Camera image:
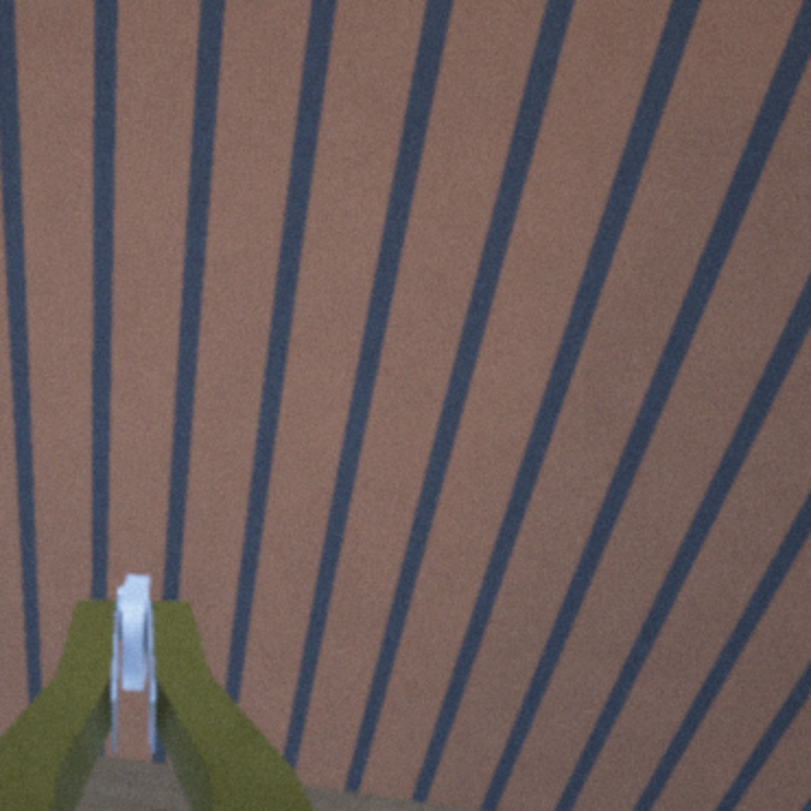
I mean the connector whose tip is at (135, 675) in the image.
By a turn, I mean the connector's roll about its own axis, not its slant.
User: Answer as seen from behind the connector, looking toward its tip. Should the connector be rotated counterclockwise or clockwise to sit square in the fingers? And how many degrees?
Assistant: Counterclockwise, 7 deg

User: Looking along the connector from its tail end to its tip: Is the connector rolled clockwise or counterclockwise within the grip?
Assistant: Clockwise
